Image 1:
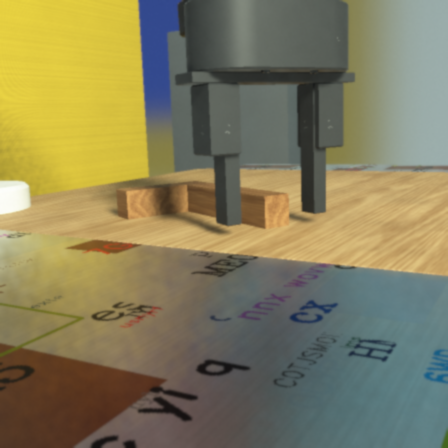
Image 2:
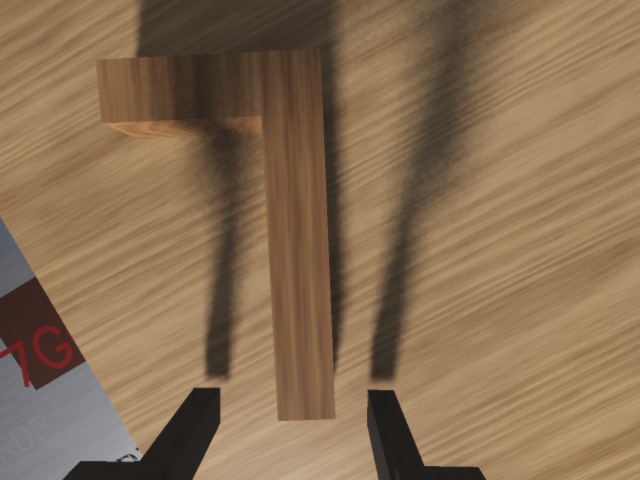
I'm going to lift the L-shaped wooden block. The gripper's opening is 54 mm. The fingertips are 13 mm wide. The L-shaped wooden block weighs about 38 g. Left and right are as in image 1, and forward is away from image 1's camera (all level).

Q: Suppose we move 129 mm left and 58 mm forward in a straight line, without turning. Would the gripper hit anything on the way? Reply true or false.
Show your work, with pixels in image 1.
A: Path of the gripper's tip: (273, 217) to (87, 210)
Height above the table: 7 mm to 7 mm
After 22 mm, a finger hits the L-shaped wooden block at (280, 192).
Answer: true
